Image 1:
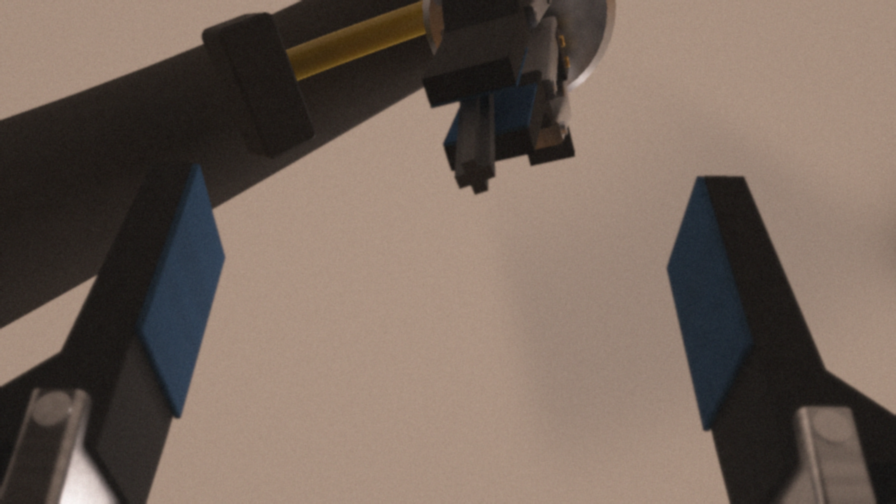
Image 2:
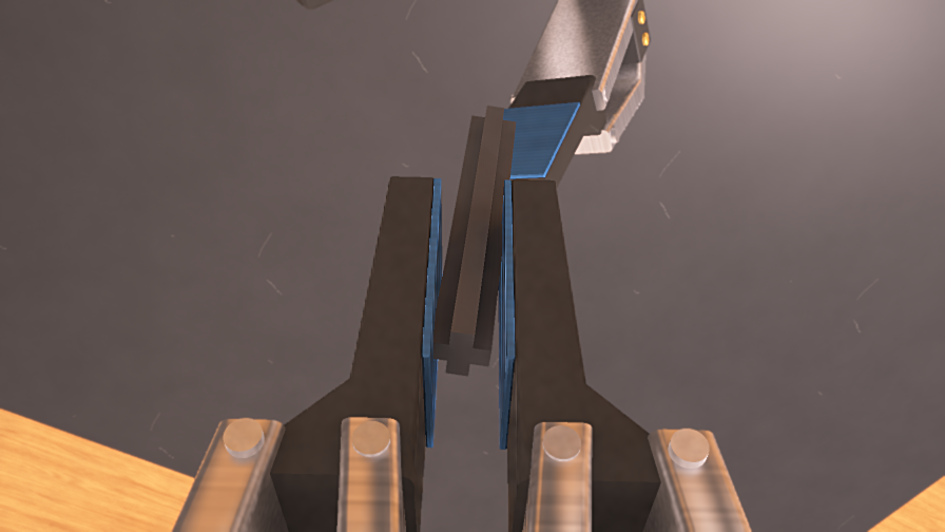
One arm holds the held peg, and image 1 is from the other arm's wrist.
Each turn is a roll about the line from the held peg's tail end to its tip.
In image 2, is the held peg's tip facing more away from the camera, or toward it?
Away
